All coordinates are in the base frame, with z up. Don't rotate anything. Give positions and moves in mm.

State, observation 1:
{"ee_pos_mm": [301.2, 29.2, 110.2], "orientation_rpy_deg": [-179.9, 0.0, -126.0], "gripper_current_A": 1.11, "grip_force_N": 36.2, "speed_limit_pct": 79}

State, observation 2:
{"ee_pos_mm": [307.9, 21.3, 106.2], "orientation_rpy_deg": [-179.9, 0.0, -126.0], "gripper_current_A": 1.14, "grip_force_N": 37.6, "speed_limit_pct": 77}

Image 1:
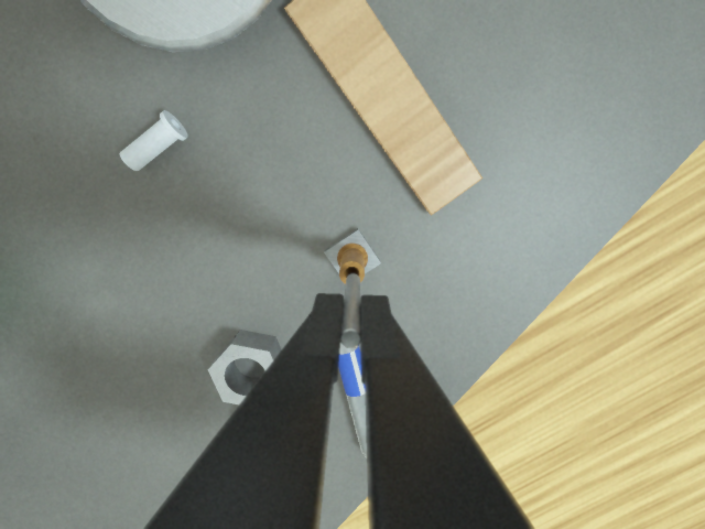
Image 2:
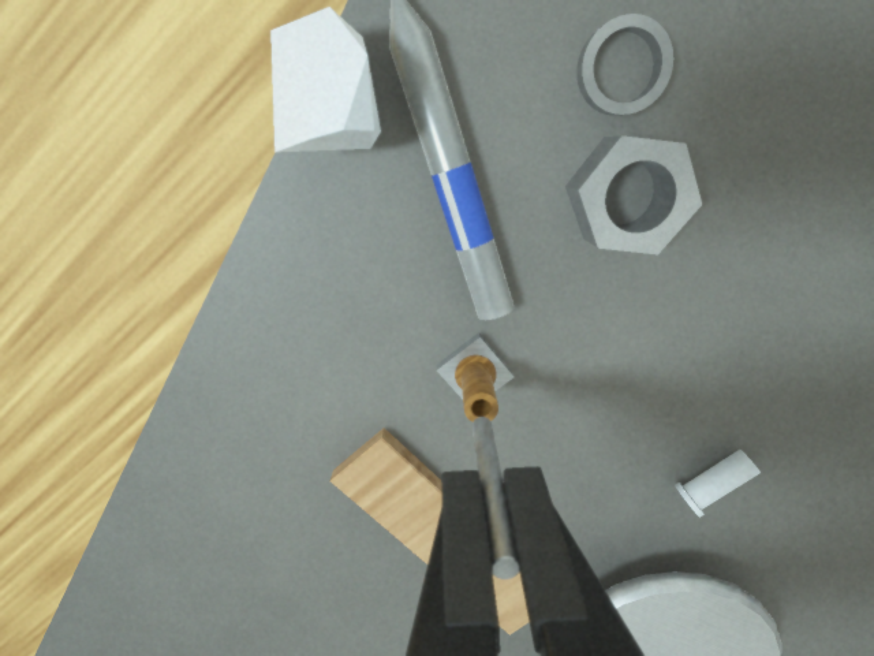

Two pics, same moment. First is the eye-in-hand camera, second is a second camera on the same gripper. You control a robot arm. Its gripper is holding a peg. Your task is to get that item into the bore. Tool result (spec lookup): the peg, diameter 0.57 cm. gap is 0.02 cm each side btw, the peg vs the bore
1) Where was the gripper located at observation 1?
[301.2, 29.2, 110.2]
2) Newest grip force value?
37.6 N
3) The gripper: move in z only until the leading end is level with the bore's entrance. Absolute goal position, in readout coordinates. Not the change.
[307.9, 21.3, 96.7]
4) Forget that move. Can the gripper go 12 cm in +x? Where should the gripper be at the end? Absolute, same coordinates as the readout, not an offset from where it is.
[427.9, 21.3, 106.2]
